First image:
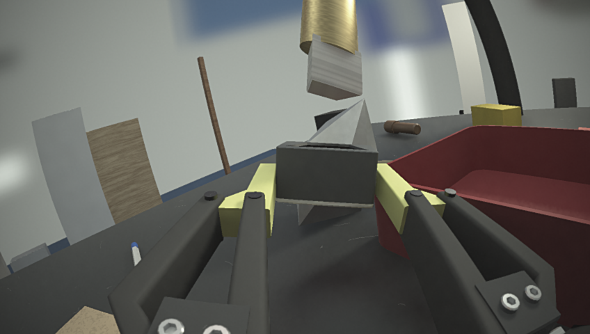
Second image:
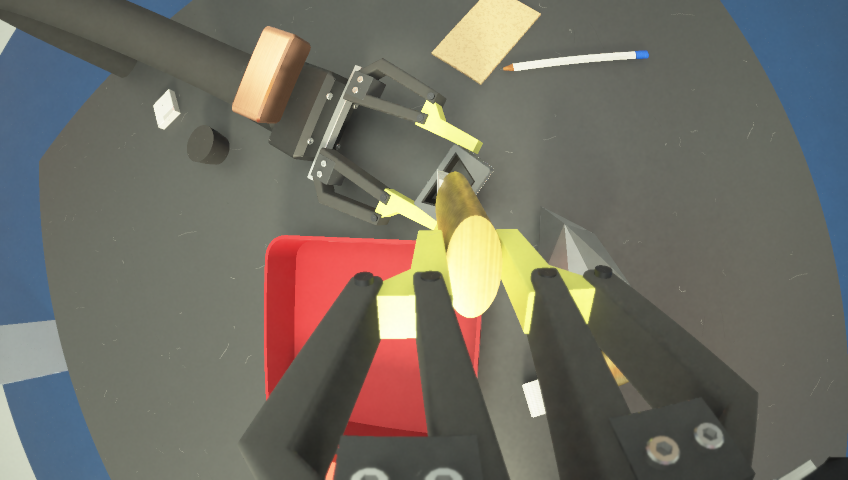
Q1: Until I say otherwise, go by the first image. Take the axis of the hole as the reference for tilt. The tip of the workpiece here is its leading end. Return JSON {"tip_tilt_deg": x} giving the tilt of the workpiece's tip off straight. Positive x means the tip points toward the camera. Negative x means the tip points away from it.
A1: {"tip_tilt_deg": 19}
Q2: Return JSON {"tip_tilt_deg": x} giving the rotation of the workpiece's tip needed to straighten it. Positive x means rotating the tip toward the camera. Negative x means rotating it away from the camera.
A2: {"tip_tilt_deg": -19}
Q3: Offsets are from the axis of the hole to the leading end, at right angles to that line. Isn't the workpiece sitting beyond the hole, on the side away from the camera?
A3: Yes
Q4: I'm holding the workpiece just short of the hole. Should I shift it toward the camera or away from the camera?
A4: I should shift it toward the camera.
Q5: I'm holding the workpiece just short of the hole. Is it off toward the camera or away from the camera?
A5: It's off away from the camera.
